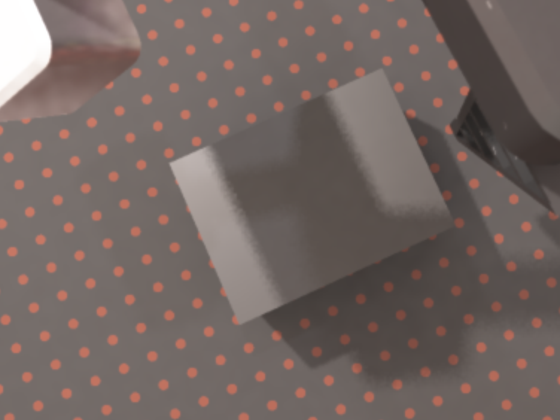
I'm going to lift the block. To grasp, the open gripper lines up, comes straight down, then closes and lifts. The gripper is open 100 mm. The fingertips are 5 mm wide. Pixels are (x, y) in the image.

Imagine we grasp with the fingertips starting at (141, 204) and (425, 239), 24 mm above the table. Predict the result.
A finger hits the block on the way in.
